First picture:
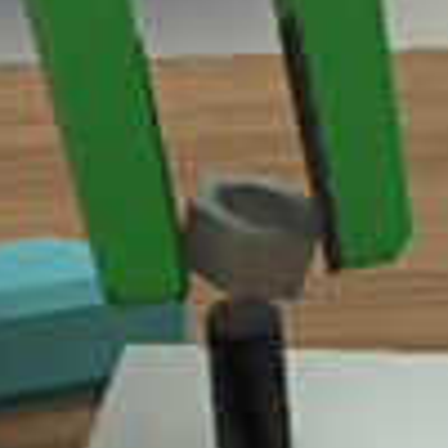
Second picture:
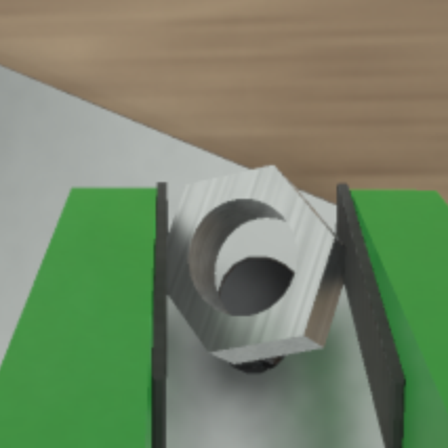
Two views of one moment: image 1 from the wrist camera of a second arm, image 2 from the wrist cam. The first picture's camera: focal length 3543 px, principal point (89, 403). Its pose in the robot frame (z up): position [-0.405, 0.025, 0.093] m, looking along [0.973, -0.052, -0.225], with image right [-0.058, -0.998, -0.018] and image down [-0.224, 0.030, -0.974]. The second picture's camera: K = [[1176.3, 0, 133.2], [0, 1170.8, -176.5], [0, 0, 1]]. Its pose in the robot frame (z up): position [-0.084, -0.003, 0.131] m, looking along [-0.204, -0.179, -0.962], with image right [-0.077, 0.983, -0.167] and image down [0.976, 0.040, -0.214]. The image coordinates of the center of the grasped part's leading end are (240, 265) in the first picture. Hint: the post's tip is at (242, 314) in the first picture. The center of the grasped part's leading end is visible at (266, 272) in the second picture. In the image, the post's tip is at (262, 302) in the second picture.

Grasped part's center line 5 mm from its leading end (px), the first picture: (254, 221)
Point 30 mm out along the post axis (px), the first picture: (218, 43)
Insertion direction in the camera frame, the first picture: [0.10, 0.84, 0.54]
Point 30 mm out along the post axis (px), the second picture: (291, 221)
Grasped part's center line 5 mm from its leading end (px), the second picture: (248, 260)
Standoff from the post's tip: 6 mm
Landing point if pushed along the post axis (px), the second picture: (261, 286)
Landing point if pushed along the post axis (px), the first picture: (245, 320)
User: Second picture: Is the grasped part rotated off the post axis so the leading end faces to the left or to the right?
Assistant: Right
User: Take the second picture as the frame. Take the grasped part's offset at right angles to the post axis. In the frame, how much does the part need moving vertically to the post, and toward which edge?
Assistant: 1 mm, toward the bottom edge
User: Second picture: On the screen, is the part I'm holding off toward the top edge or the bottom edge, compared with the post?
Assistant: top
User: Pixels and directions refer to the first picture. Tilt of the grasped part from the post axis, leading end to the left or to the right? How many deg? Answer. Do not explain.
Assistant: Left, 19.3°
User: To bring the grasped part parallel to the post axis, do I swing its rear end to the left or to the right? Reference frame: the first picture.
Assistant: Left
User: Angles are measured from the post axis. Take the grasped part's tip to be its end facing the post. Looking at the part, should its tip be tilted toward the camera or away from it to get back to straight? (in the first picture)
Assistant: away
